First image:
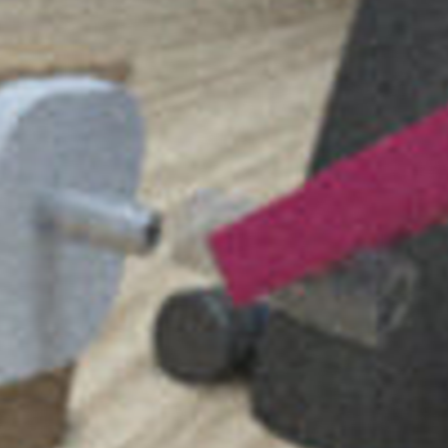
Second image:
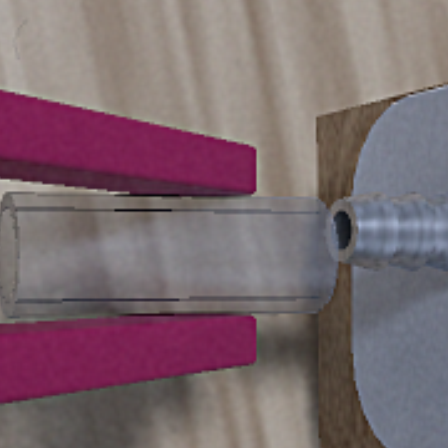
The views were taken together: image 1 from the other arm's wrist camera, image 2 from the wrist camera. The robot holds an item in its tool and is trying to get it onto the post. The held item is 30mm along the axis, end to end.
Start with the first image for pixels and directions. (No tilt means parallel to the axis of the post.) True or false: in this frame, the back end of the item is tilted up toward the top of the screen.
False

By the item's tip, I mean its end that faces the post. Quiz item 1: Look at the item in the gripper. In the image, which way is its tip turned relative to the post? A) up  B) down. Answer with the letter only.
A

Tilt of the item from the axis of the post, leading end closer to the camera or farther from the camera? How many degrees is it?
closer, 1 degree

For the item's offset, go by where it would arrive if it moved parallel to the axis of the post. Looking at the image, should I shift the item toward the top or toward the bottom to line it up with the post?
Shift it toward the bottom of the image.

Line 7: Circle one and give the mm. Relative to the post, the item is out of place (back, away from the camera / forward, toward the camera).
Back, away from the camera, 2 mm

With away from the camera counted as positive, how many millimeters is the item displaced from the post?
2 mm
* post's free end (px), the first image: (152, 235)
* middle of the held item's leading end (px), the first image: (191, 226)
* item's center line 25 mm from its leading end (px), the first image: (359, 292)
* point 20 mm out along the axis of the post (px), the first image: (286, 274)
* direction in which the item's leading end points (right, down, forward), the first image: [-0.77, -0.41, 0.48]
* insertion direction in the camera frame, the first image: [-0.79, -0.33, 0.52]
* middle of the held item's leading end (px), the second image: (314, 255)
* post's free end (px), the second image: (341, 230)
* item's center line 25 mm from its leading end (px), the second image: (57, 255)
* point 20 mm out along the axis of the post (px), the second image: (152, 227)
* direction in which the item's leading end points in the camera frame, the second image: [0.95, 0.00, 0.31]
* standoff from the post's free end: 4 mm
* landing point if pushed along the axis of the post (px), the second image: (352, 255)
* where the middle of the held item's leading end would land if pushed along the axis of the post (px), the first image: (164, 218)

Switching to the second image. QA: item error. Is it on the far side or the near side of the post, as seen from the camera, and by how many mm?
Near side, 2 mm

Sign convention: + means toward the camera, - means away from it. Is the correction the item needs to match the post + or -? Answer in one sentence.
The correction is -.
